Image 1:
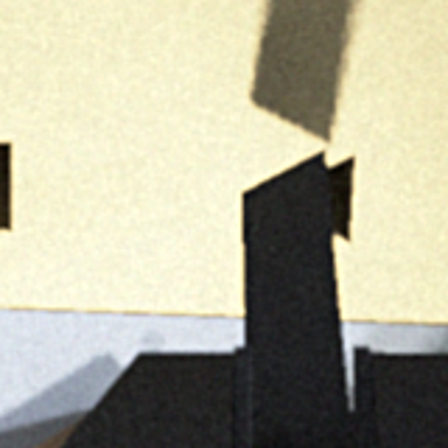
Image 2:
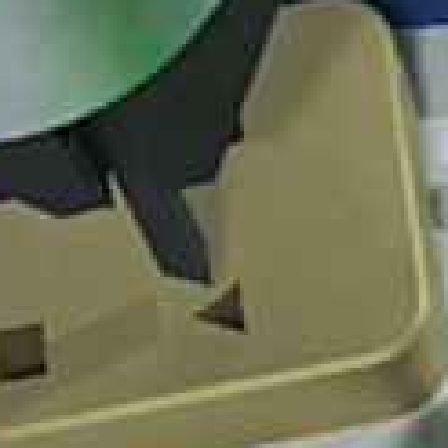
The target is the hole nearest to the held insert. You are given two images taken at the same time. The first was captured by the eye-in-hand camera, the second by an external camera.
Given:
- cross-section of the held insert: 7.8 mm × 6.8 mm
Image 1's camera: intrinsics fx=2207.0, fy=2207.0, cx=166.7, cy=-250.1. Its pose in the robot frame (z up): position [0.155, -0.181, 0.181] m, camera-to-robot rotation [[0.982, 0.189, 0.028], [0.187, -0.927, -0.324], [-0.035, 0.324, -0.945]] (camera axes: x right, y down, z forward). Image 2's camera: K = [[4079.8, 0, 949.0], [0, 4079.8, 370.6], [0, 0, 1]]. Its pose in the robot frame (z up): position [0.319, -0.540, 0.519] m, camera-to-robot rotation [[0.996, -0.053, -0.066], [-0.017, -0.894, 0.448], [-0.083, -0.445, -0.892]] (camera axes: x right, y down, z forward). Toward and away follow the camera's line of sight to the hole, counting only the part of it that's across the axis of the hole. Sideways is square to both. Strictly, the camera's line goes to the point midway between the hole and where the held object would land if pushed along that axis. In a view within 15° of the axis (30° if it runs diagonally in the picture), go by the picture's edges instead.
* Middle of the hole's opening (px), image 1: (323, 198)
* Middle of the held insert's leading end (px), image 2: (194, 267)
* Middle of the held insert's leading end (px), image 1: (296, 191)
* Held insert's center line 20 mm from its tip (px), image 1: (306, 335)
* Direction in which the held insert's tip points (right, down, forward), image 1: [0.02, -0.32, 0.95]
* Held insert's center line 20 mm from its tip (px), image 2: (159, 198)
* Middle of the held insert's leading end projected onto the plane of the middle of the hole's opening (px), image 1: (295, 152)
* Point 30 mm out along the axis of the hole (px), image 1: (337, 417)
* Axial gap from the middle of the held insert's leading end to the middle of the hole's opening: 6.3 mm
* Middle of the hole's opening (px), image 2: (225, 310)
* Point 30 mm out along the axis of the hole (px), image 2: (172, 208)
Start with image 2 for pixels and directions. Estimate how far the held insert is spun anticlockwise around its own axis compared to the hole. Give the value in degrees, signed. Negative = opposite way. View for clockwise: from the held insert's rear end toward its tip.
2
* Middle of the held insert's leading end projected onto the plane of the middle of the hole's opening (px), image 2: (205, 288)
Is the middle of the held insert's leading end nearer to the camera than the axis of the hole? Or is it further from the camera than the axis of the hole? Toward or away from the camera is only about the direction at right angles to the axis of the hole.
Further
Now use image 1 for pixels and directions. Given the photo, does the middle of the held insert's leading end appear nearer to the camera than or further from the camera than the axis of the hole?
Nearer
